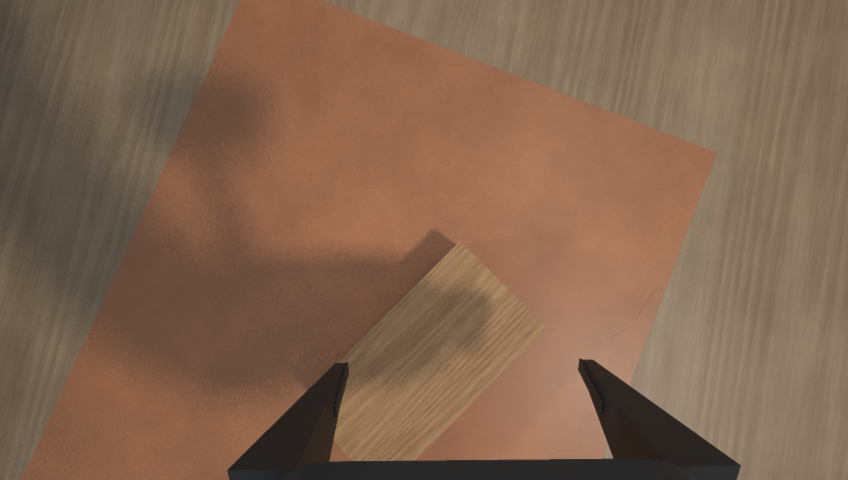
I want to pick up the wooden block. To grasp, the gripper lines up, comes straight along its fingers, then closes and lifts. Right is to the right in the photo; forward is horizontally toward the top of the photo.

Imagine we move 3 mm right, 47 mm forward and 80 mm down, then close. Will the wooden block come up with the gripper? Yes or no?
No

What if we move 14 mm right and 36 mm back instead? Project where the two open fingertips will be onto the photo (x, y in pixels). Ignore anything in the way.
(385, 467) and (619, 465)

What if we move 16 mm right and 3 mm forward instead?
(389, 360) and (620, 357)

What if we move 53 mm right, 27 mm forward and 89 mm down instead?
(469, 286) and (618, 283)

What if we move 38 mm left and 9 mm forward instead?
(248, 342) and (474, 338)

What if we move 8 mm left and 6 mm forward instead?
(328, 352) and (557, 348)

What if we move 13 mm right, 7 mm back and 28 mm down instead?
(390, 370) and (587, 367)

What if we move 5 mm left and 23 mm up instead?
(318, 382) and (585, 379)
